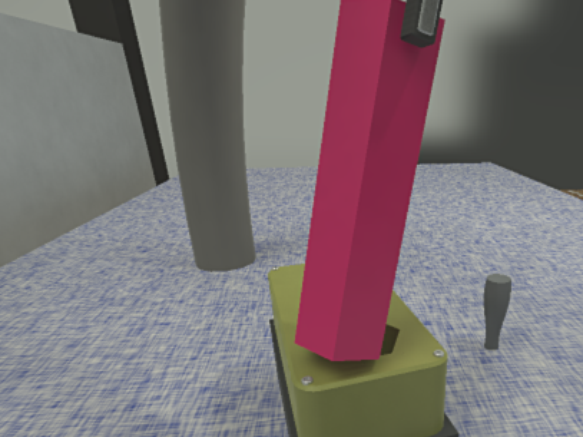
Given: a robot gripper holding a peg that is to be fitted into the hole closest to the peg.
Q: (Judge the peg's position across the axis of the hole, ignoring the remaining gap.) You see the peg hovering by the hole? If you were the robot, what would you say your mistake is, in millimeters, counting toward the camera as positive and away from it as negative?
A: +15 mm
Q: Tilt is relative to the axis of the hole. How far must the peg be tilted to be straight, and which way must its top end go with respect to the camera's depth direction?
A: 9 degrees, top end toward the camera
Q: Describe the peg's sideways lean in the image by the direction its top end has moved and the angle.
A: Right, 12°
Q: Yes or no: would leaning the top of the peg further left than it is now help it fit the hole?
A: yes
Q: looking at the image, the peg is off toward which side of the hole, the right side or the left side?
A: the left side
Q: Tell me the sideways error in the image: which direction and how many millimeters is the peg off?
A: Left, 7 mm
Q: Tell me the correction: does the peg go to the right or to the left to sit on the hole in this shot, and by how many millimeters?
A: To the right, 7 millimeters
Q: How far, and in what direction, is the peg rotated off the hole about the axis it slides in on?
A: 8 degrees counterclockwise
